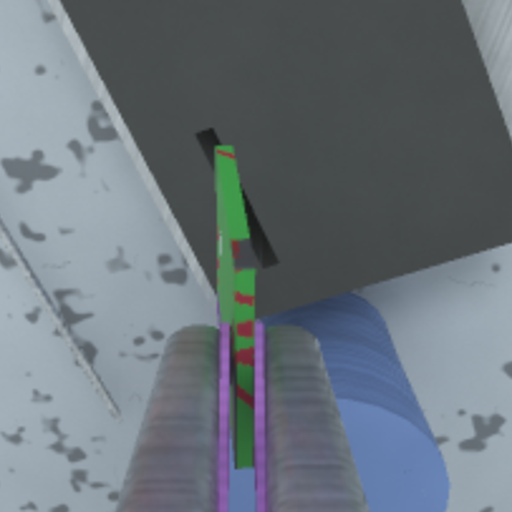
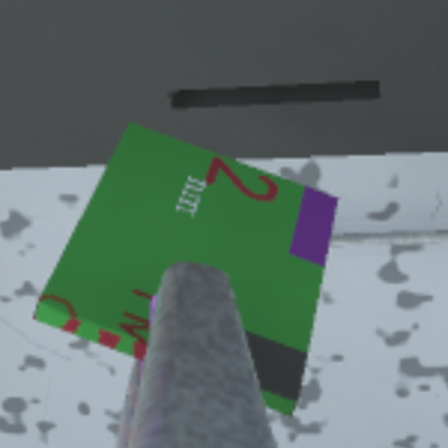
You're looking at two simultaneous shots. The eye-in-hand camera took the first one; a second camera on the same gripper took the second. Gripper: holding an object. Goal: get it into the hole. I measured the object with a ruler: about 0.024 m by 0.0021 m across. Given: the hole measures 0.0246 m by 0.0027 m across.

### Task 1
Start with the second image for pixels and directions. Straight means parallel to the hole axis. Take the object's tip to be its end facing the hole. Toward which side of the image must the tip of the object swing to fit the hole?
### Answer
Left
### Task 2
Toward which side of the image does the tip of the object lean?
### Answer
Right
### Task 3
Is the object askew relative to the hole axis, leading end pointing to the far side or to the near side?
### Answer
far side
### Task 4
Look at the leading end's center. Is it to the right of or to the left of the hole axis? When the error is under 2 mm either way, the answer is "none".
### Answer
left
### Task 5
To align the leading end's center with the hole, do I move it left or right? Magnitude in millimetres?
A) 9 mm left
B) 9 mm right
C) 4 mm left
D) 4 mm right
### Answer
D
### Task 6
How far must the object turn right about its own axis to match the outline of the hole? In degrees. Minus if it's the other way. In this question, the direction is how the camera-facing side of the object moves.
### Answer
-23
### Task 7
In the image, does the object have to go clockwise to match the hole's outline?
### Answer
No.
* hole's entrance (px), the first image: [238, 200]
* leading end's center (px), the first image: [224, 230]
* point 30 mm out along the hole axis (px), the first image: [225, 341]
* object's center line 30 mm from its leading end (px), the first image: [243, 361]
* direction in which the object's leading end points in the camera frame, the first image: [-0.08, -0.32, 0.94]
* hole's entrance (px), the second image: [273, 94]
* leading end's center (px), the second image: [230, 166]
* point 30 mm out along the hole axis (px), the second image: [255, 285]
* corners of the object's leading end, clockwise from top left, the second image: [129, 120], [338, 196], [332, 211], [125, 136]
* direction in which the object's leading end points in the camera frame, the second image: [0.22, -0.41, 0.89]
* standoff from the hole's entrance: 13 mm
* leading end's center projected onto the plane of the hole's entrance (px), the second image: [240, 94]
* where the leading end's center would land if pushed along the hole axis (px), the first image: [230, 178]
